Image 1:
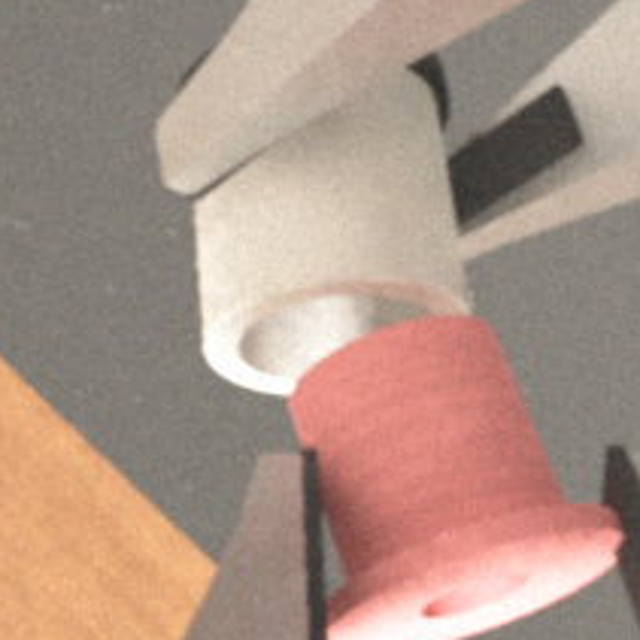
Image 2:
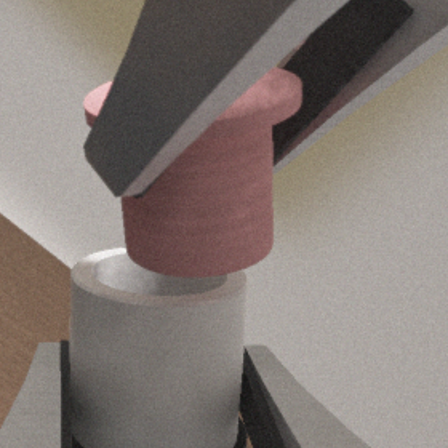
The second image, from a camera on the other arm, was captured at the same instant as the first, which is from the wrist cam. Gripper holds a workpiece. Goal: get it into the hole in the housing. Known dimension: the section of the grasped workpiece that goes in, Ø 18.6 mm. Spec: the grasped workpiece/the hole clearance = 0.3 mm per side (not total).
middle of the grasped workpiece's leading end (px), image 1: (391, 371)
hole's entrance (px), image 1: (338, 342)
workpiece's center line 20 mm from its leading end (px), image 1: (475, 595)
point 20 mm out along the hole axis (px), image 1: (363, 553)
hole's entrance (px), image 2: (158, 271)
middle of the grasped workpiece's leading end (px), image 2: (198, 242)
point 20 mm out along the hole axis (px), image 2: (164, 131)
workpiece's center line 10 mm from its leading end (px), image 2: (193, 170)
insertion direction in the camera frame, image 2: [0.00, 0.96, 0.27]
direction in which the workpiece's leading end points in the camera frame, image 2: [0.14, 0.90, 0.41]
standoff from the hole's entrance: 7 mm
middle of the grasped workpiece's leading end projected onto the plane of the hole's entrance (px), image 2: (194, 293)
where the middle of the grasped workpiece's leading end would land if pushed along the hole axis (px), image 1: (381, 298)

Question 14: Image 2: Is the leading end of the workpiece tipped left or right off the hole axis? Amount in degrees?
right, 6.1°

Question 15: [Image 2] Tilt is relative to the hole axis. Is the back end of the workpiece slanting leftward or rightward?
It slants leftward.

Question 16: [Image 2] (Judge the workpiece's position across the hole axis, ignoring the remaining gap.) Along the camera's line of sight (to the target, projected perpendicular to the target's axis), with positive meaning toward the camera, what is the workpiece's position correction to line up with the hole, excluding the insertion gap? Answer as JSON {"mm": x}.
{"mm": -8}

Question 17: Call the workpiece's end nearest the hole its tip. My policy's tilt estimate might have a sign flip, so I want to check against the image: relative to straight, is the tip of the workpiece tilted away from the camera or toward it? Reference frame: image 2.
The tip is tilted away from the camera.

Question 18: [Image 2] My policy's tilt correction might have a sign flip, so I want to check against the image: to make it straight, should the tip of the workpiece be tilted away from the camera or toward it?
The tip should be tilted toward the camera.

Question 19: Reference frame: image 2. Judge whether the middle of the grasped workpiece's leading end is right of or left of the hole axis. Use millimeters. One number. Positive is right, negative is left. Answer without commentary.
+5

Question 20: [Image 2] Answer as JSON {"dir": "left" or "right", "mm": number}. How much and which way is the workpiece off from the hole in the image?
{"dir": "right", "mm": 5}

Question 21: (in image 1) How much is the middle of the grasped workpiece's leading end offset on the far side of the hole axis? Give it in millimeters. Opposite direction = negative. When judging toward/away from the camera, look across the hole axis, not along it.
-8

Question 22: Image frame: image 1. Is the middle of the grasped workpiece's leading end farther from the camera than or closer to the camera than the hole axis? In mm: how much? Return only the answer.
closer, 8 mm
